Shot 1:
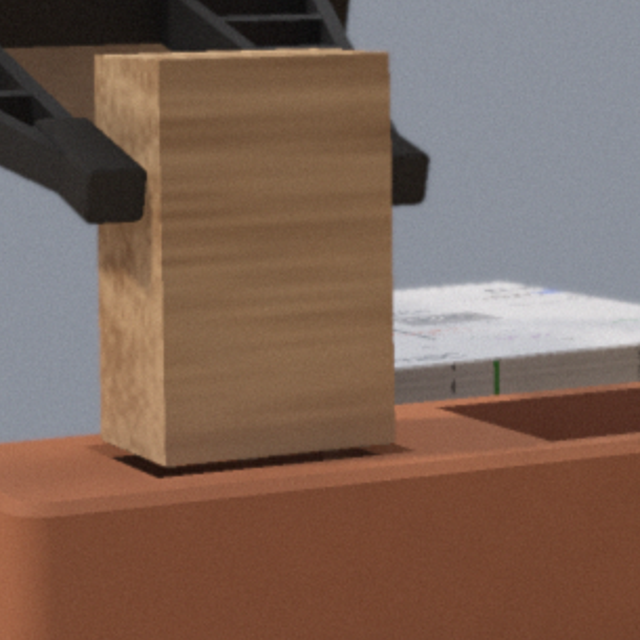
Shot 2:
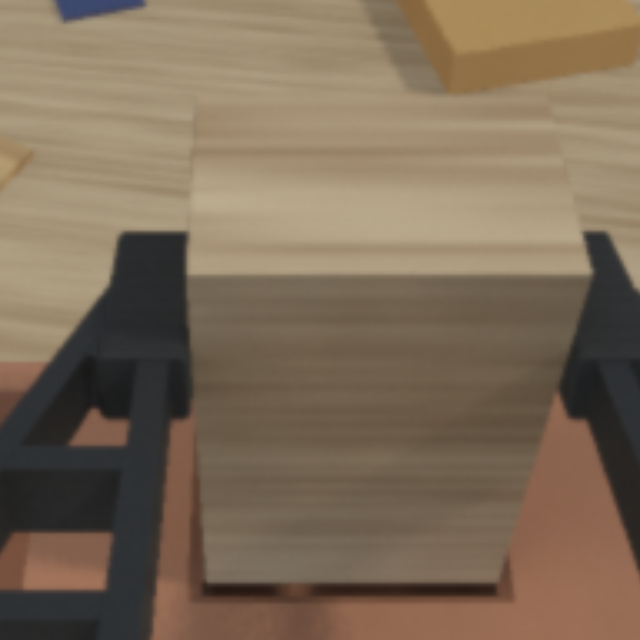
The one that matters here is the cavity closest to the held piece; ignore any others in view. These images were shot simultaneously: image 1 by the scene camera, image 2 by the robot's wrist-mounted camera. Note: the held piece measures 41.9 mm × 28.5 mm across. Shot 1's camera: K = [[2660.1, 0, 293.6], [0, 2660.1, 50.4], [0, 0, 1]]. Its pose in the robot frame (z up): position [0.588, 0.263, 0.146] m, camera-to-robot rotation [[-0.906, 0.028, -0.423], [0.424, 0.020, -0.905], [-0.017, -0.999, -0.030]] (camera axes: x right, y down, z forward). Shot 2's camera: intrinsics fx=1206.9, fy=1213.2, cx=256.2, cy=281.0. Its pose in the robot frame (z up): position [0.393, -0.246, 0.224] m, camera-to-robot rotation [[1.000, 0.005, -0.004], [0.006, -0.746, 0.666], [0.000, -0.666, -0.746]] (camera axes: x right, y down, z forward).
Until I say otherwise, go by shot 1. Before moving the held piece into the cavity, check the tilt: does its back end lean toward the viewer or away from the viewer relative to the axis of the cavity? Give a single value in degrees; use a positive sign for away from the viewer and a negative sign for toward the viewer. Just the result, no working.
0.0
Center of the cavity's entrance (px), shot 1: (248, 448)
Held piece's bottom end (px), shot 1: (247, 442)
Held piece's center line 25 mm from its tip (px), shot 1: (244, 295)
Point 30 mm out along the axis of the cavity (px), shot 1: (245, 272)
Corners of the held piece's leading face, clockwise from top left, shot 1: (101, 440), (321, 419), (395, 444), (165, 467)
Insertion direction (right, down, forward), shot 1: [0.02, 1.00, 0.03]
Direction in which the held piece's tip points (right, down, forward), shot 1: [0.02, 1.00, 0.03]
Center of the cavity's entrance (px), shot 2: (345, 500)
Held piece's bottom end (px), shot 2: (346, 497)
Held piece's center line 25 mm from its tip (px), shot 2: (357, 398)
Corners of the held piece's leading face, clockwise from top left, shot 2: (211, 419), (473, 419), (497, 583), (206, 583)
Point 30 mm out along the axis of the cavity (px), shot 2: (358, 380)
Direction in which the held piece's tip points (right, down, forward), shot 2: [0.00, 0.67, 0.75]
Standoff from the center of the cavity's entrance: 1.1 mm
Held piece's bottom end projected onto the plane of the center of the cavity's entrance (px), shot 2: (346, 501)
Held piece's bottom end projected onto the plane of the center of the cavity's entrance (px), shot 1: (247, 448)
